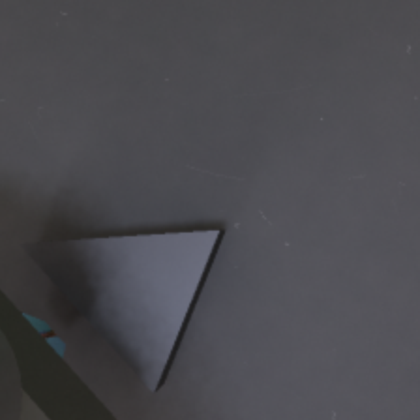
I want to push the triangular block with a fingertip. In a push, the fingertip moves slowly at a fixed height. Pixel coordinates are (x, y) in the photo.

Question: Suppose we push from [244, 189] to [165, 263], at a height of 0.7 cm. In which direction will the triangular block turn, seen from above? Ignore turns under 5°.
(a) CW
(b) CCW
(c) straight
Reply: a
